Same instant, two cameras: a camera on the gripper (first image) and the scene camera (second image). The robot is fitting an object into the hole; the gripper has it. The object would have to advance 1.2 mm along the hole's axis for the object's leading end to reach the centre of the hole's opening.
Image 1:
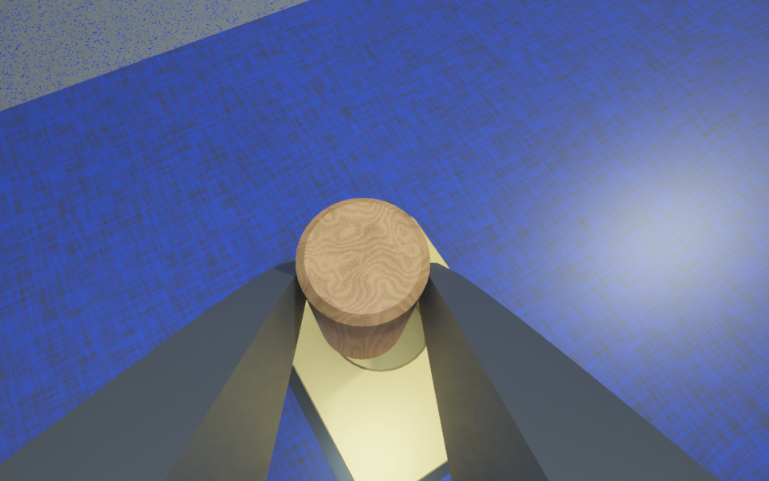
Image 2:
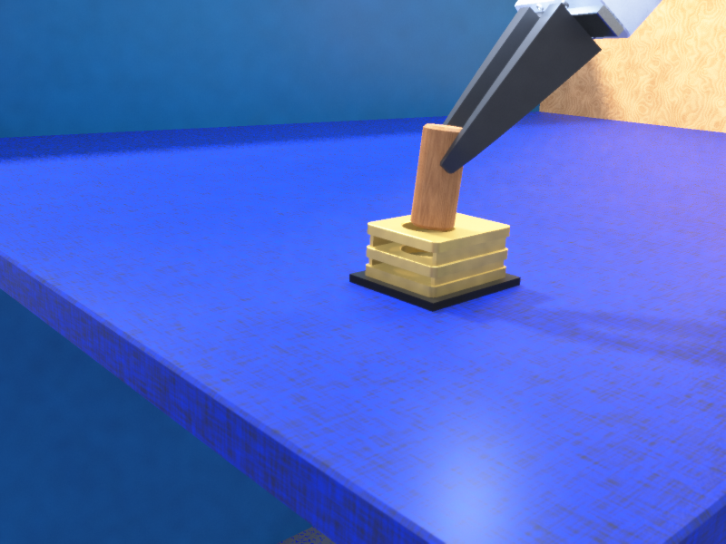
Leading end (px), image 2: (431, 226)
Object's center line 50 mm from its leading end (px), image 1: (363, 273)
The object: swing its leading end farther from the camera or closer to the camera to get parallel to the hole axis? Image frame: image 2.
Farther
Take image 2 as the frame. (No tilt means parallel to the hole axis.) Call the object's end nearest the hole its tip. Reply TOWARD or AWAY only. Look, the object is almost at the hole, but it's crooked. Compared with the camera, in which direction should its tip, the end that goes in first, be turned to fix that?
AWAY
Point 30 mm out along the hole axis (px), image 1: (382, 285)
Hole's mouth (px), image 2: (428, 225)
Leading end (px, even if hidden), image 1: (362, 316)
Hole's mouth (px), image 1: (380, 316)
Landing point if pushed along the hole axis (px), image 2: (431, 228)
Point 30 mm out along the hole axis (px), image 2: (431, 179)
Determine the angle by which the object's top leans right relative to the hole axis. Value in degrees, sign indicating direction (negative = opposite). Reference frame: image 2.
+4
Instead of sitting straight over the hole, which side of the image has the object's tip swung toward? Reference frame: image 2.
Left
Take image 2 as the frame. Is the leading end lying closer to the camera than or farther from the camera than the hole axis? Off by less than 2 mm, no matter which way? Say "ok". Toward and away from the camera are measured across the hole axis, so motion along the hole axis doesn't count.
Closer
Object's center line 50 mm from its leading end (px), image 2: (443, 146)
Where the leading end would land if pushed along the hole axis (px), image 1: (362, 317)
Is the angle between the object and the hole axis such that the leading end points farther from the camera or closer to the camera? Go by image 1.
Farther
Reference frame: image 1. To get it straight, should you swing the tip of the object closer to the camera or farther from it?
closer
